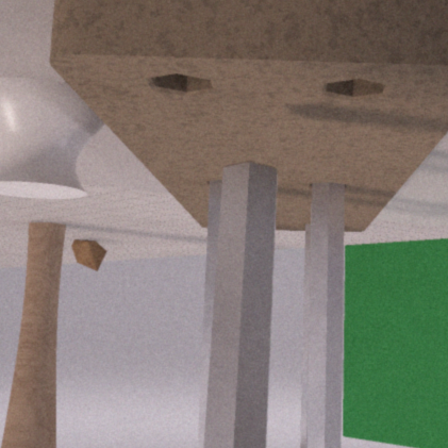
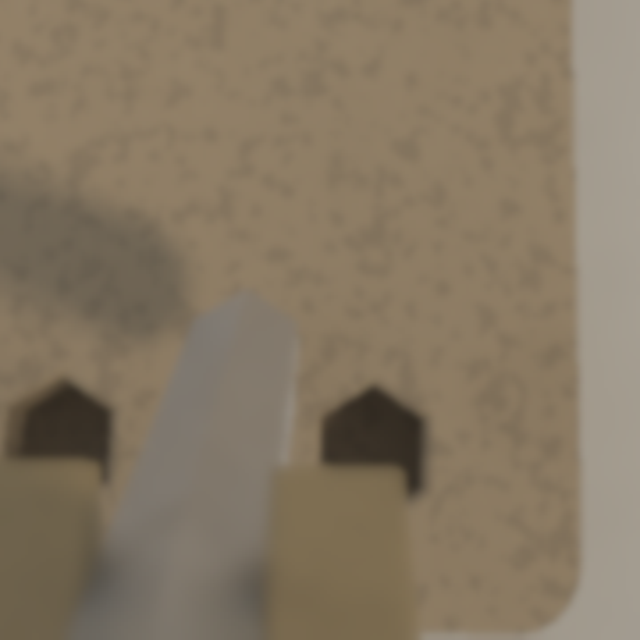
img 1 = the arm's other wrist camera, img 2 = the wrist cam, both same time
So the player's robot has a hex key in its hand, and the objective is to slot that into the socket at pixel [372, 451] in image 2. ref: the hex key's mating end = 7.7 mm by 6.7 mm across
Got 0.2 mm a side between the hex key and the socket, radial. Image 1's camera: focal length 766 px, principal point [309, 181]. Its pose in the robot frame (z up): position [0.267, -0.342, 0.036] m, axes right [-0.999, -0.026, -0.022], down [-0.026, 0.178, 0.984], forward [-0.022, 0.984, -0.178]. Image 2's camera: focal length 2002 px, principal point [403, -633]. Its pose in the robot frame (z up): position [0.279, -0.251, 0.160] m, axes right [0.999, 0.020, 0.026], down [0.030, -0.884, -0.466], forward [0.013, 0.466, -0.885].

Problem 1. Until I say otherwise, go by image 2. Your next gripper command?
Tilt the hex key's rear end 12° toward the top of the picture, pivoting on its tip. Move the hex key 8 mm right and 6 mm toward the bottom of the picture. Then slide it straight in.

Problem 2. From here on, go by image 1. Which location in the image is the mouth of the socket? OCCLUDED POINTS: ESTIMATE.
[181, 85]

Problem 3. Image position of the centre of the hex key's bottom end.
[251, 170]

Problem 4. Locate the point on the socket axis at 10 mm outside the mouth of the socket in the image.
[177, 166]

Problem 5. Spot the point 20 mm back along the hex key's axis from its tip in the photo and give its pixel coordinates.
[242, 329]

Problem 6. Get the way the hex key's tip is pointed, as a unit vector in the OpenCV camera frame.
[0.02, -0.93, 0.37]

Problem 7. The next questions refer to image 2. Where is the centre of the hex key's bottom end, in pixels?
[244, 352]

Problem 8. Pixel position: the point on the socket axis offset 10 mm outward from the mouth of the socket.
[374, 454]

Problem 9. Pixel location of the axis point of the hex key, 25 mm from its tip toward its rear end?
[221, 446]

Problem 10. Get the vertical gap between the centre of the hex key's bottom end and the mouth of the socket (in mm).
9

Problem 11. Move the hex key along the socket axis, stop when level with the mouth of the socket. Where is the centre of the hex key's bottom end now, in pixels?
[250, 356]

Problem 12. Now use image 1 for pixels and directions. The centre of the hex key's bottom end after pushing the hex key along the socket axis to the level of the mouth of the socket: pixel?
[253, 100]

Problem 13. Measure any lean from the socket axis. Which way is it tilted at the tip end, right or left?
right
